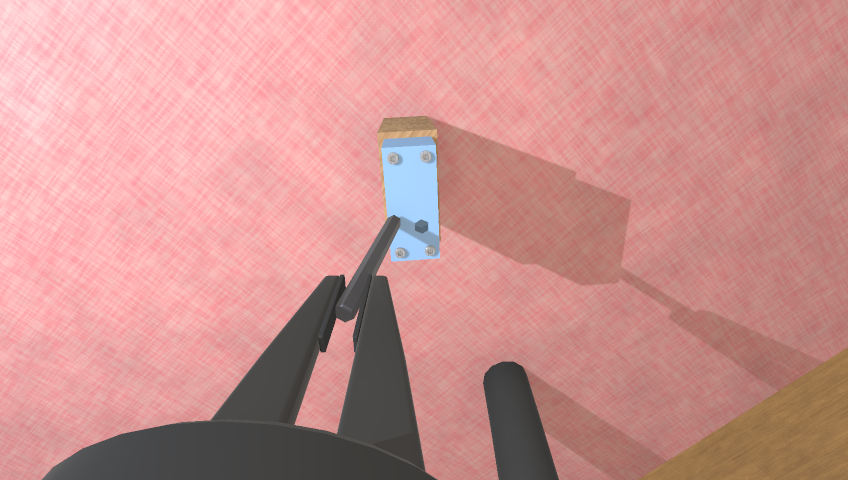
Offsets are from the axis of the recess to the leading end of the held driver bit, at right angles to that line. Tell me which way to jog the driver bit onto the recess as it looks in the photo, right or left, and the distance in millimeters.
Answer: Right, 14.8 millimeters

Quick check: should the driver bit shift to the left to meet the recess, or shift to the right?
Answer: It should shift to the right.

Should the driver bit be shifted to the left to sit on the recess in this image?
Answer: No

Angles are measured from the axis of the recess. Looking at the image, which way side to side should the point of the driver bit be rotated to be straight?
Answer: Left

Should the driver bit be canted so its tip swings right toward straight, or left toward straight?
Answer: Left

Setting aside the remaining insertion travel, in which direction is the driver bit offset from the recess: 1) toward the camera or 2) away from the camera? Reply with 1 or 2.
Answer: 1

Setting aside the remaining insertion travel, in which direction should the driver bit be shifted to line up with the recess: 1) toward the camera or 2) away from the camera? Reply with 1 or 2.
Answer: 2

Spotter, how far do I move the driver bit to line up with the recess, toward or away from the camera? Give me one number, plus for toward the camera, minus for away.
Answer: -4.7 mm

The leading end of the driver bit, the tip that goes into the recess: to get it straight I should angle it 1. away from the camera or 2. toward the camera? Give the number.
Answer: 1

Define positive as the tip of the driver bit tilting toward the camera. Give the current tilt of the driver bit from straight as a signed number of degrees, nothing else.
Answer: 4

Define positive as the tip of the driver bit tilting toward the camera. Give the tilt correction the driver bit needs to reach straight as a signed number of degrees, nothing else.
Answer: -4
